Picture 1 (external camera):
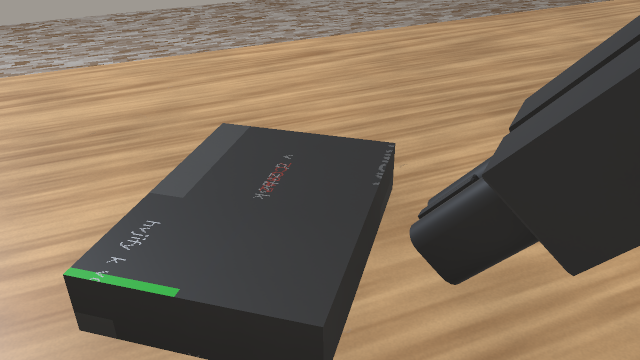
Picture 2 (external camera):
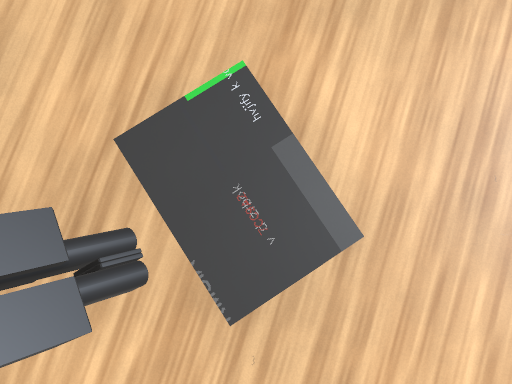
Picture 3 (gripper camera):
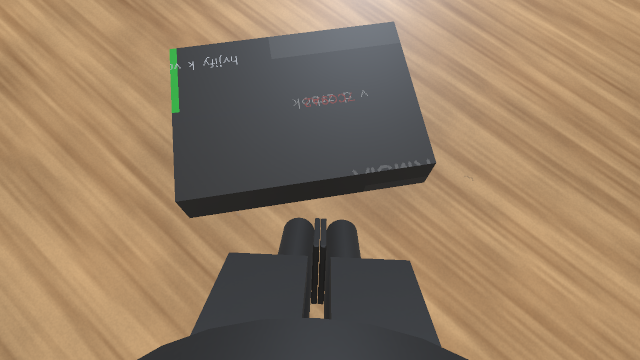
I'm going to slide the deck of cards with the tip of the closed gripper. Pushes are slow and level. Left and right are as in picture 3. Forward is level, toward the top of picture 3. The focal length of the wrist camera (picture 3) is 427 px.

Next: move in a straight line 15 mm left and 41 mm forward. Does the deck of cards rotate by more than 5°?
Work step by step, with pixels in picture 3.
The push goes from [319, 244] to [281, 143].
In picture 3, it goes mostly up.
The center of mass is at [296, 115]. Projected to the push's height, it's at [295, 110].
The push's line passes left of the center of mass.
Pushing up, left of the center of mass, turns it clockwise.
Answer: Yes.
